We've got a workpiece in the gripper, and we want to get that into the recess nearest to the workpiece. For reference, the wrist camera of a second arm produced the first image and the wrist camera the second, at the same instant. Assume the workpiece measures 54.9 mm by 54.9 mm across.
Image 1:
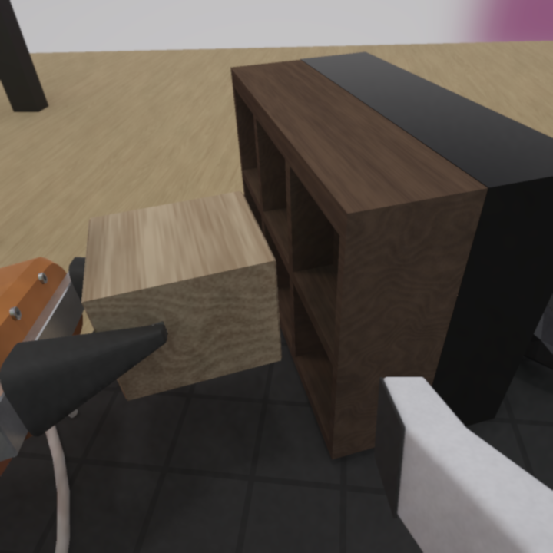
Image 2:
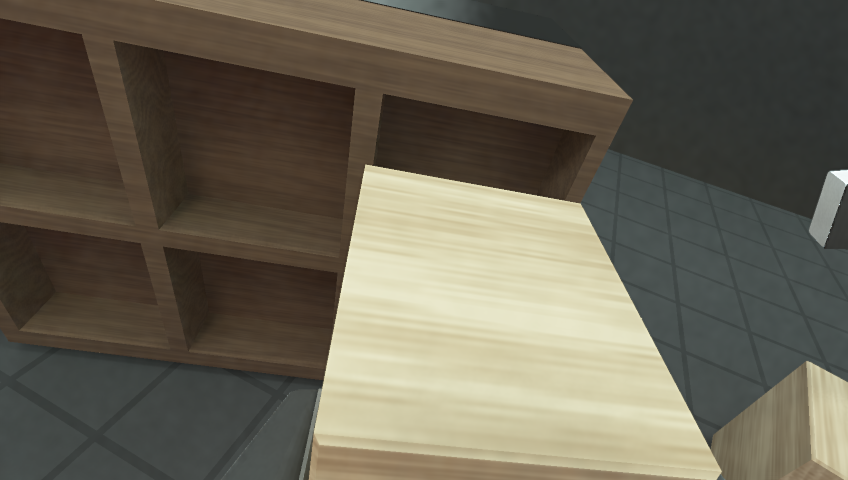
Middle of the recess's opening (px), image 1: (311, 258)
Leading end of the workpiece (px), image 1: (261, 274)
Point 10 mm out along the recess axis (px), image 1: (289, 262)
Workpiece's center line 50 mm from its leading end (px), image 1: (147, 299)
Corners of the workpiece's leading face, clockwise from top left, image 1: (242, 193), (275, 260), (281, 357), (252, 283)
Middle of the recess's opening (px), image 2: (464, 205)
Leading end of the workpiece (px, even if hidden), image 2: (448, 263)
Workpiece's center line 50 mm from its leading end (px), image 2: (463, 435)
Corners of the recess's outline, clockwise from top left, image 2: (382, 93), (596, 135), (523, 286), (359, 260)
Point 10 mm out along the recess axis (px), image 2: (466, 224)
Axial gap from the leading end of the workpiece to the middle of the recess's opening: 21.5 mm
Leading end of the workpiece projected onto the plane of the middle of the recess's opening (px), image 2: (446, 219)
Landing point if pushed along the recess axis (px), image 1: (307, 264)
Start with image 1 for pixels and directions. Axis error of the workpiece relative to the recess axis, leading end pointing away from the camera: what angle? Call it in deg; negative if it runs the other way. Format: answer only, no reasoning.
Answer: 1
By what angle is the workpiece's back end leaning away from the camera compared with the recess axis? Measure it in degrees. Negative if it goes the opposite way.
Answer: -1
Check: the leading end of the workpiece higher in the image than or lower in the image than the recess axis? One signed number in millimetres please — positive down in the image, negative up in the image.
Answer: 2.6
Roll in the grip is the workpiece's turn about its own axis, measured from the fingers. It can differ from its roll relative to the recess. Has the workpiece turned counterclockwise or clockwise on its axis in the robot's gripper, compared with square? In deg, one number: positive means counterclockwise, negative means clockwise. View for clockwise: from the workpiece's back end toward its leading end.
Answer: -16
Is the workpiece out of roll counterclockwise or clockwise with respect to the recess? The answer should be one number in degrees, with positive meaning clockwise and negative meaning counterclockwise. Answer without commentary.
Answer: 1
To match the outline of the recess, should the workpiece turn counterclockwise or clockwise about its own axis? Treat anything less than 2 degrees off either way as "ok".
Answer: ok
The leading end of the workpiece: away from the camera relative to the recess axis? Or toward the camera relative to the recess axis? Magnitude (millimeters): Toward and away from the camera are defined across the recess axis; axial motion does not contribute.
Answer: Away, 7.4 mm
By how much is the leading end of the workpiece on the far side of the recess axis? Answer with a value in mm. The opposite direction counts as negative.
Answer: 7.4
